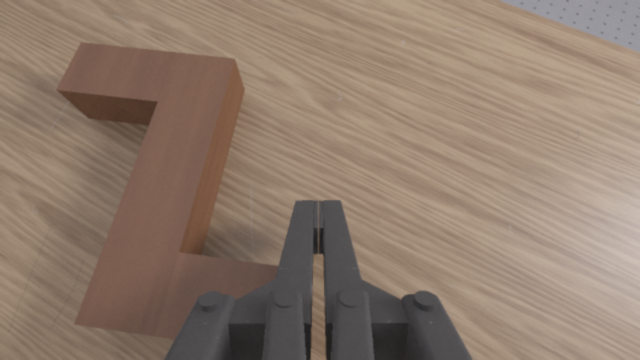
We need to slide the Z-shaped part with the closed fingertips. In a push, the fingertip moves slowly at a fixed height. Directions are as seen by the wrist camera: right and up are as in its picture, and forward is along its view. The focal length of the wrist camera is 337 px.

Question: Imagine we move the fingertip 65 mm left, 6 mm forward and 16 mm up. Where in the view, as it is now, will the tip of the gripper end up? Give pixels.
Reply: (148, 169)

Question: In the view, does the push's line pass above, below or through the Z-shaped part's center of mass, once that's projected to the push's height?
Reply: Through it

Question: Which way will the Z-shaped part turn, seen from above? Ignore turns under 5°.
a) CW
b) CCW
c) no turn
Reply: c

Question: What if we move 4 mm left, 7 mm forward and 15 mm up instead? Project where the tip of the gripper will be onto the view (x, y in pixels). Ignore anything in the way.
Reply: (309, 171)

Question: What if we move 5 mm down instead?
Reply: (318, 226)
